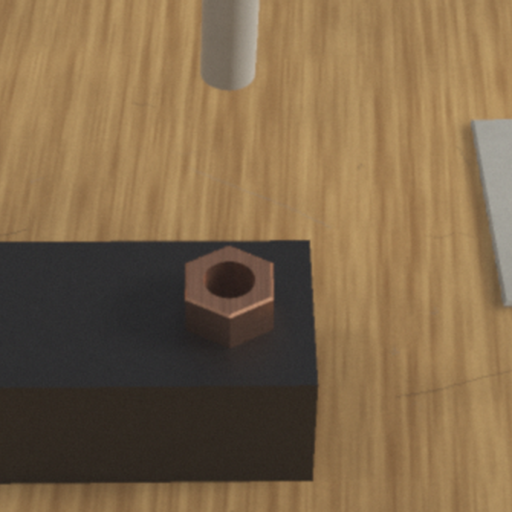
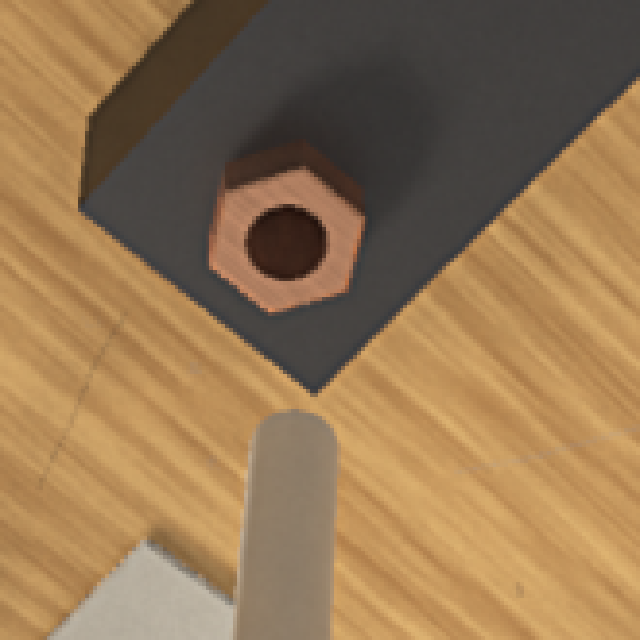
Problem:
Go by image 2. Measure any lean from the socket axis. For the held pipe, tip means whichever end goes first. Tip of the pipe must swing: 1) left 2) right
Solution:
1
